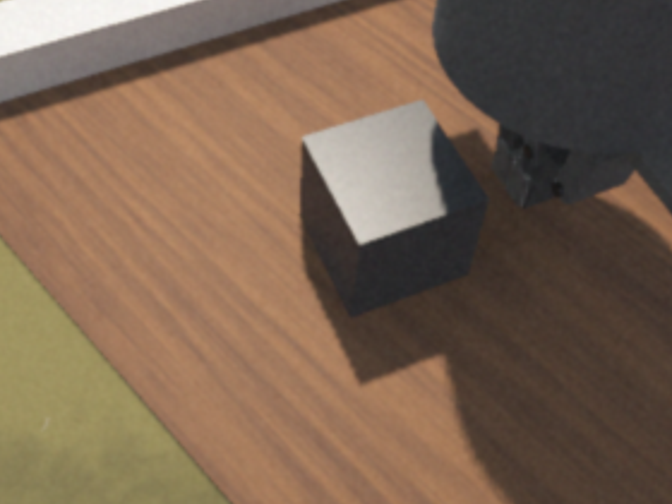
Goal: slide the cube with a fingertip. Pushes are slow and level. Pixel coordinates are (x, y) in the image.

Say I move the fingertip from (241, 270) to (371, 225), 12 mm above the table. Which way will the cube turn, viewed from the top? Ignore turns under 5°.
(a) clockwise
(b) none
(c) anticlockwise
b

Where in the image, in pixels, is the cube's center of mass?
(387, 207)
